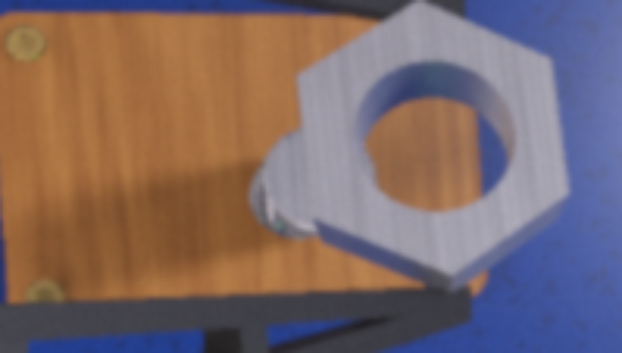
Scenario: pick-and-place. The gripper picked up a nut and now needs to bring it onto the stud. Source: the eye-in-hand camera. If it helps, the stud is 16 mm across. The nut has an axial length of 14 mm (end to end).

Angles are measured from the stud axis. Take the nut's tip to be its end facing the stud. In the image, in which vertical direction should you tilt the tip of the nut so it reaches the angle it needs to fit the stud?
Up
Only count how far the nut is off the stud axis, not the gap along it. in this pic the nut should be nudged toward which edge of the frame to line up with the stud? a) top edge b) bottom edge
a
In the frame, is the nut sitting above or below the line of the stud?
Below
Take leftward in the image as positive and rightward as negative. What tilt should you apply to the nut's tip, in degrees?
9°
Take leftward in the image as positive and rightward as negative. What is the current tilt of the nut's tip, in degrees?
-9°
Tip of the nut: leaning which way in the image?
Right
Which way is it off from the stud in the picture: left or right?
Right
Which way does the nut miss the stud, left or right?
right
